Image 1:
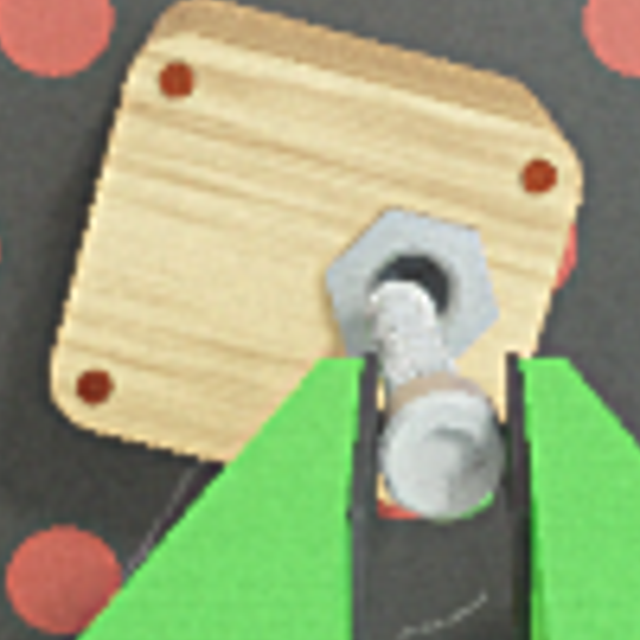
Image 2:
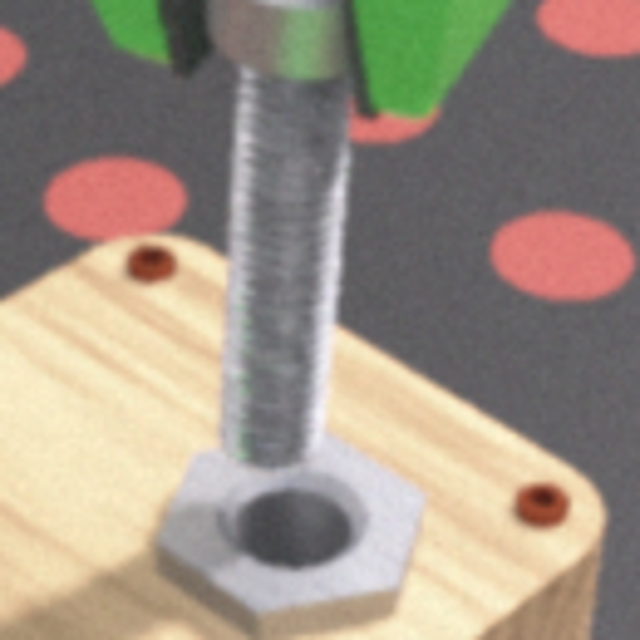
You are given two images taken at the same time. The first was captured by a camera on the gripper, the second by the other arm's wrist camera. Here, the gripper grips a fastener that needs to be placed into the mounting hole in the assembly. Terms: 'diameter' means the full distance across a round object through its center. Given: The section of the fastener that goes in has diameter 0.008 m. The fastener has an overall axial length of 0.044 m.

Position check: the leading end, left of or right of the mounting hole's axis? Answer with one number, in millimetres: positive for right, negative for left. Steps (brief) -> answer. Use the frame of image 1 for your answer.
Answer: Leading end at x=398, y=312, mounting hole at x=413, y=295
Gap along the axis ≈ 6.7 mm
Pushed straight in, it lands at x=395, y=296
Its miss has a component of 17.8 px left
Scale that way ≈ 8.53 px/mm
Offset = 17.8 / 8.53 = 2.1 mm
Final answer: -2.1
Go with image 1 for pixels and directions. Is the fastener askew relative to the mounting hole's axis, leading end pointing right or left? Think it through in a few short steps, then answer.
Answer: Leading end at x=398, y=312
30 mm back along its center line: x=428, y=406
If it were straight, that would be at x=413, y=400
The difference has a component of 13.5 px right
At about 10.2 px/mm, that's 13.5 / 10.2 = 1.3 mm
Its back end leans asin(1.3 / 30) = 2° that way, so its leading end points left
Final answer: Left
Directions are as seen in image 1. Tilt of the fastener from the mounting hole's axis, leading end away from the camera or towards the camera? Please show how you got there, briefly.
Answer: If it were straight, the fastener would be seen about 17° from end-on
It's seen about 19° from end-on
Its back end leans 19 - 17 = 2° away from the camera, so its leading end points towards the camera
Final answer: Towards
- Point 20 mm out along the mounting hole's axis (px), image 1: x=424, y=347
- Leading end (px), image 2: x=269, y=441
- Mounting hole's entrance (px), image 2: x=292, y=517
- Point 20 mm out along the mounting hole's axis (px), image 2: x=299, y=309
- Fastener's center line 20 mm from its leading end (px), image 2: x=285, y=232
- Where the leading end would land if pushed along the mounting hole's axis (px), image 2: x=267, y=508
